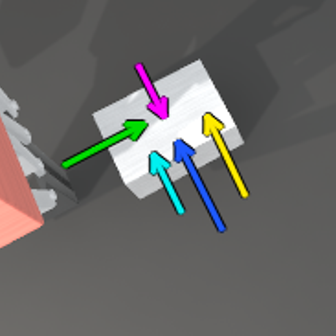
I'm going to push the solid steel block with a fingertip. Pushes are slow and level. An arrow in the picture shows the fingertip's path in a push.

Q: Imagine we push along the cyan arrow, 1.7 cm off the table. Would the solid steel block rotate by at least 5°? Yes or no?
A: Yes
